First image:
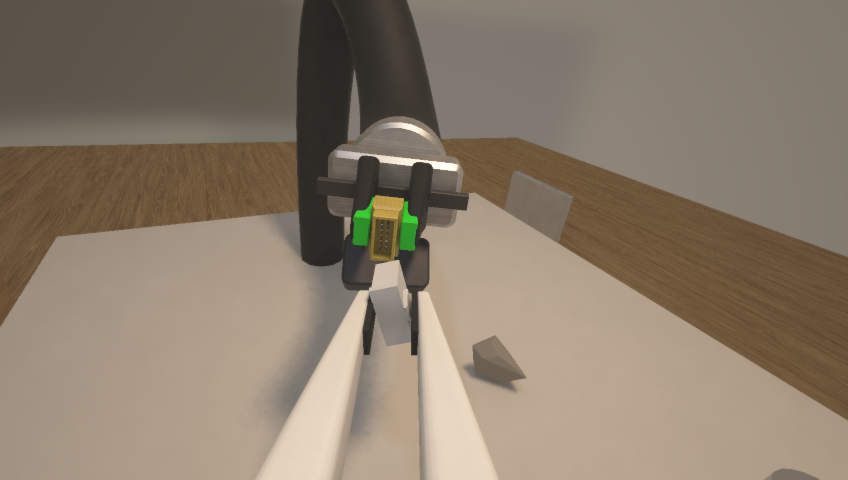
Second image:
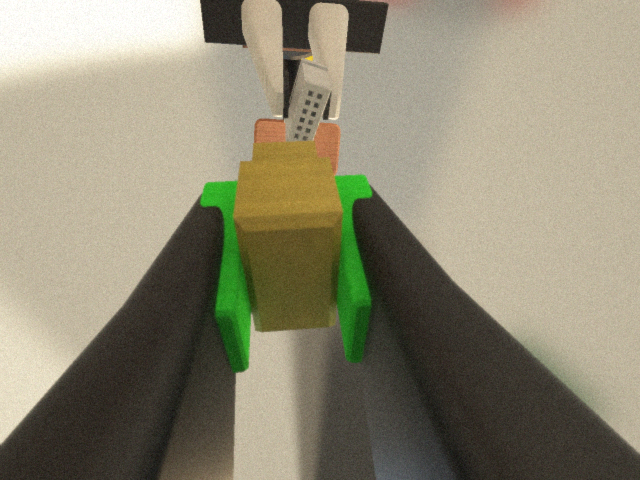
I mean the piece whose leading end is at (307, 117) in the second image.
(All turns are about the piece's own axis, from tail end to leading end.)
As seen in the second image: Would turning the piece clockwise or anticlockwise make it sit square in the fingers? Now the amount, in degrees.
anticlockwise, 14 deg
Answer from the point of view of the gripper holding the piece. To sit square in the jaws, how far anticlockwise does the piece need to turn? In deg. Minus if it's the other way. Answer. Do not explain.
-14
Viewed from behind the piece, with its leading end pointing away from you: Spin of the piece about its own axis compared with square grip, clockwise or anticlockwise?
anticlockwise
